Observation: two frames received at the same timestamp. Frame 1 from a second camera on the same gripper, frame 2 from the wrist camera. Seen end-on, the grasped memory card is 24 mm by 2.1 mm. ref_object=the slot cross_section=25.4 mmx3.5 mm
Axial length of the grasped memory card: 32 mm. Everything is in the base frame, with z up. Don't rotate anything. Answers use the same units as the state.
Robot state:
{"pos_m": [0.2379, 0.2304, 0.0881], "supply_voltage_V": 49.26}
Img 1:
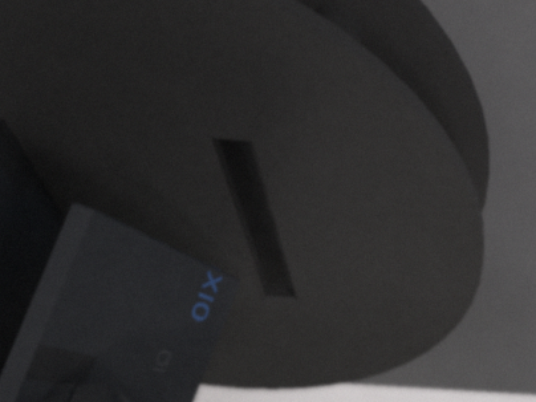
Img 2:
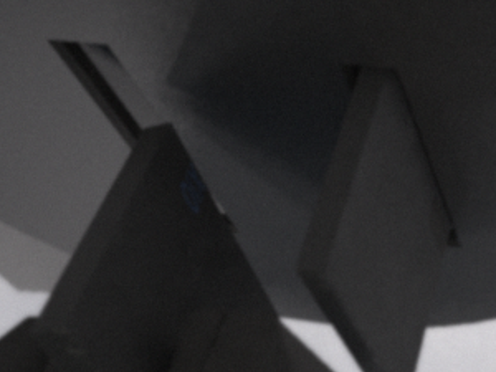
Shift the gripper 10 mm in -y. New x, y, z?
[0.2379, 0.2204, 0.0881]
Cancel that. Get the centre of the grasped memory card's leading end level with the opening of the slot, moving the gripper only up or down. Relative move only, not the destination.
[0.0000, 0.0000, -0.0066]
